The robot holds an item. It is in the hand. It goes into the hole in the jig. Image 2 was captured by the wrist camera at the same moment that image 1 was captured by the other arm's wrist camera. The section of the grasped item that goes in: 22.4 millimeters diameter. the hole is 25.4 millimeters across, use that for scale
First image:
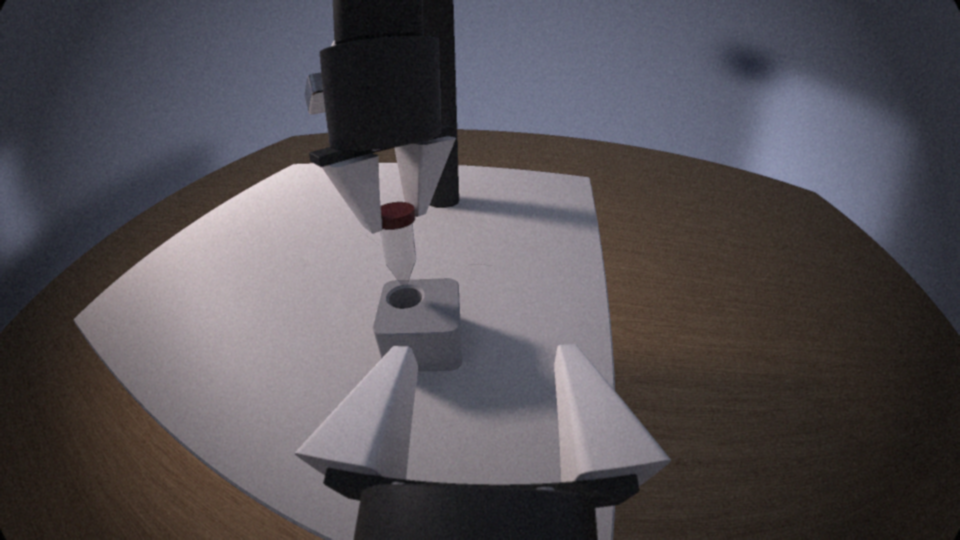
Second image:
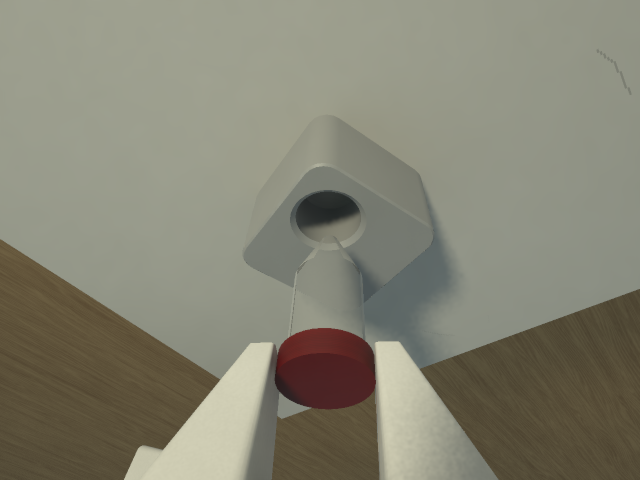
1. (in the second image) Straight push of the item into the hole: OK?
Yes. It's lined up and straight, so slide it straight in.
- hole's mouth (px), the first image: [405, 296]
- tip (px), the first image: [404, 283]
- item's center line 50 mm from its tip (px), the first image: [395, 221]
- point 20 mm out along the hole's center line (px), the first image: [401, 273]
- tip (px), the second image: [329, 241]
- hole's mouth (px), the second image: [328, 221]
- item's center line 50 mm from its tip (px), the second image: [325, 357]
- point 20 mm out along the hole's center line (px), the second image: [326, 257]
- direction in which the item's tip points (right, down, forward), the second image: [0.04, -0.65, 0.76]
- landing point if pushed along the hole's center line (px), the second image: [330, 222]
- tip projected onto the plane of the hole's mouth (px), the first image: [406, 295]
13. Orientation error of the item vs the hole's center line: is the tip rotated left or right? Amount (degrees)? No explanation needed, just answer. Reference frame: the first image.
0°
